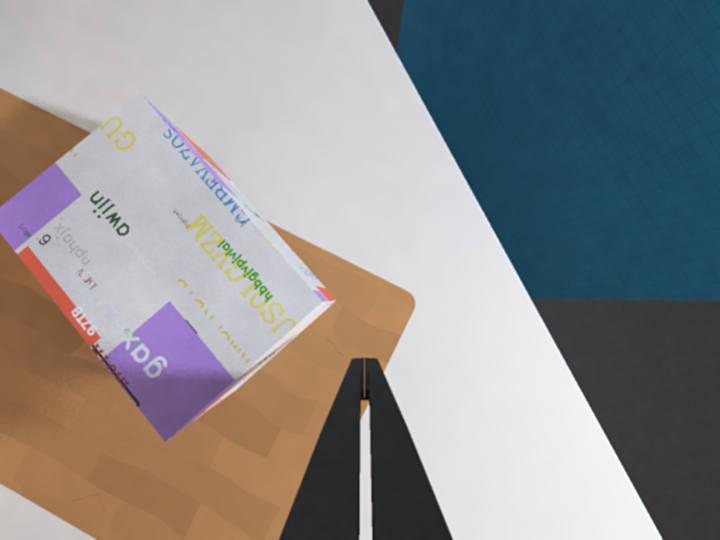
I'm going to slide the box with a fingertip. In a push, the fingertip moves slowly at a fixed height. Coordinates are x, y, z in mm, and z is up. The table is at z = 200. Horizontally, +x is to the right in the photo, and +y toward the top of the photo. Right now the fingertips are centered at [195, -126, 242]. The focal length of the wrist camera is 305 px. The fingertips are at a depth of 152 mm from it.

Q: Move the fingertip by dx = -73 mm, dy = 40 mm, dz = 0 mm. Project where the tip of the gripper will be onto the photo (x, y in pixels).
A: [221, 282]

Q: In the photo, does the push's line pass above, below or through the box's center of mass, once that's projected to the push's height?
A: Through it

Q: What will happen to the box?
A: It slides along with almost no turn.

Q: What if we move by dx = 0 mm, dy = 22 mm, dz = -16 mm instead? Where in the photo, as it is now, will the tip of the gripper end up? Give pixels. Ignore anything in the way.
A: [364, 315]

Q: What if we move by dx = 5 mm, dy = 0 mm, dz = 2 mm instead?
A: [374, 363]

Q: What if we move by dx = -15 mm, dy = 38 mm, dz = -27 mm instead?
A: [339, 287]
